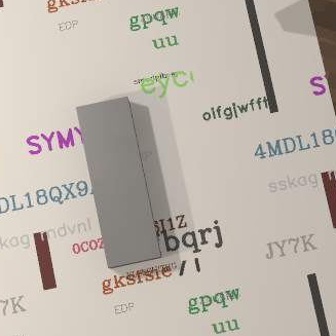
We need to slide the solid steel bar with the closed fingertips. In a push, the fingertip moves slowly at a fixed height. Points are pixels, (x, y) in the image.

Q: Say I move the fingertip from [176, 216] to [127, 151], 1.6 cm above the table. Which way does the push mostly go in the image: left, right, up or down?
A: up

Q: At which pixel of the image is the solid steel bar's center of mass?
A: [118, 182]

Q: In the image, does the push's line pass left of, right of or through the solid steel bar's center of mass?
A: Right of it

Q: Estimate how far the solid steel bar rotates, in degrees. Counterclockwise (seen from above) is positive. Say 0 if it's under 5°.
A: 9
